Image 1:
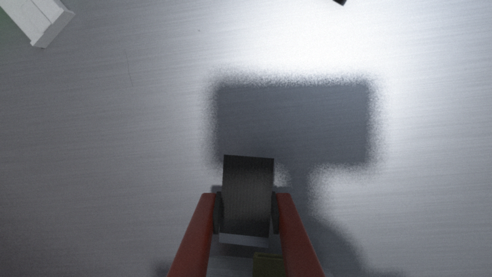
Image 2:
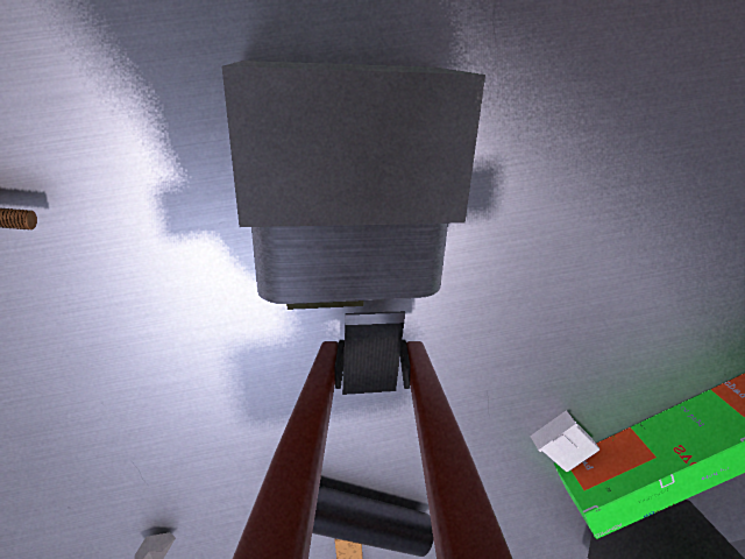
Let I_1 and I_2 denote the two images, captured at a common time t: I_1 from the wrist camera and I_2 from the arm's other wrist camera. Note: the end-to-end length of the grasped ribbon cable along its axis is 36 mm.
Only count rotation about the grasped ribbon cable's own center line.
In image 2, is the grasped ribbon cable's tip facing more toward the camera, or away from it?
Toward

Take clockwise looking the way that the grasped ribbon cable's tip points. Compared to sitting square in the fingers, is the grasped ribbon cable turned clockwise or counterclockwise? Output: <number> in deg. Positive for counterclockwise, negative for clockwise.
-9
